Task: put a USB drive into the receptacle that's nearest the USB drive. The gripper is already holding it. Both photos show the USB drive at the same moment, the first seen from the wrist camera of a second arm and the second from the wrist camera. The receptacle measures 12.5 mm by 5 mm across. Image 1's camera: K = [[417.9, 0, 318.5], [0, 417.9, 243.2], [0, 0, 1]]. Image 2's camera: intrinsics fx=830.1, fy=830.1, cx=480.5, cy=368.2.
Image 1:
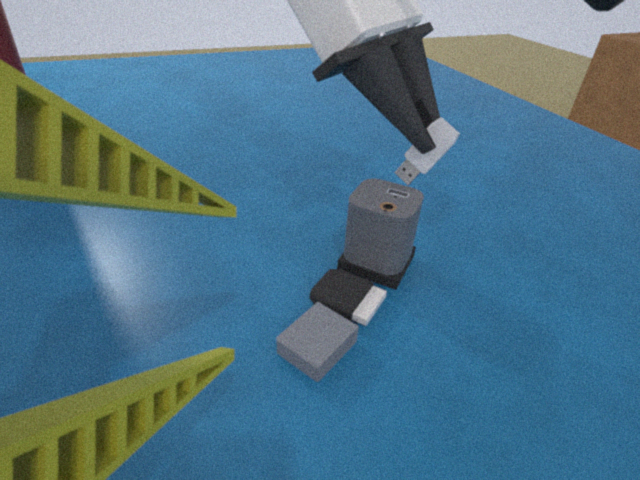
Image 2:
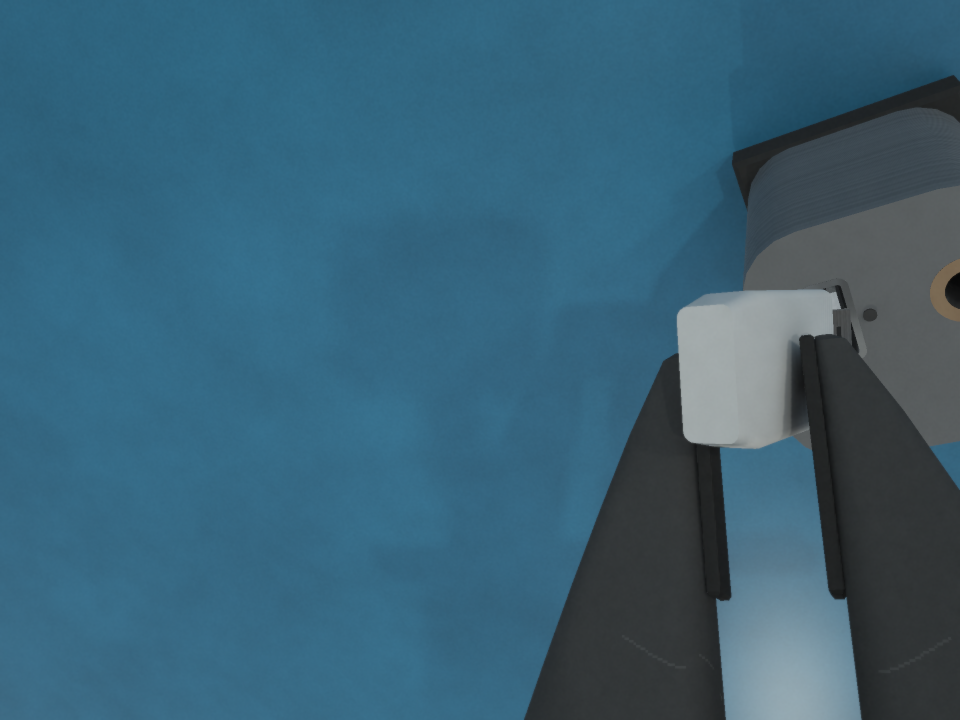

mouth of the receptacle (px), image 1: (397, 193)
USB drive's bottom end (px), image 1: (402, 178)
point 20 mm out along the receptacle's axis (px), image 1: (402, 165)
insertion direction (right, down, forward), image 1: [-0.04, 0.80, 0.60]
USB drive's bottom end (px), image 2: (836, 350)
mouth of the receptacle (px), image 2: (833, 323)
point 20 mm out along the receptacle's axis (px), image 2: (843, 389)
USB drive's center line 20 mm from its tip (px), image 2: (784, 360)
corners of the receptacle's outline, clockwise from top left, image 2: (806, 293), (840, 284), (860, 353), (827, 360)
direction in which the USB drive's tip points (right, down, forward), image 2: [0.65, -0.08, 0.75]
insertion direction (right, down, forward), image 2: [0.28, -0.50, 0.82]
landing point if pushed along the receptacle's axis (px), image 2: (831, 317)
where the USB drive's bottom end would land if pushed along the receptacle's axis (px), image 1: (399, 193)

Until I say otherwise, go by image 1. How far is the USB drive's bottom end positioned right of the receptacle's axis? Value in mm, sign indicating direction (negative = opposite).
1

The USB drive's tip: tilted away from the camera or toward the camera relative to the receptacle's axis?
toward

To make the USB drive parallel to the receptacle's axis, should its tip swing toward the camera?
no

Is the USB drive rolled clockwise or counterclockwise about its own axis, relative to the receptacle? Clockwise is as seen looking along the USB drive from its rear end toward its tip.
clockwise

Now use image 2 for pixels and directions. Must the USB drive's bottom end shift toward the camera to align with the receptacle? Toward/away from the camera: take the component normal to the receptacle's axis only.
no

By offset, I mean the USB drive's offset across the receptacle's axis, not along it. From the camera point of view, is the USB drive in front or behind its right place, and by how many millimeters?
In front, 1 mm
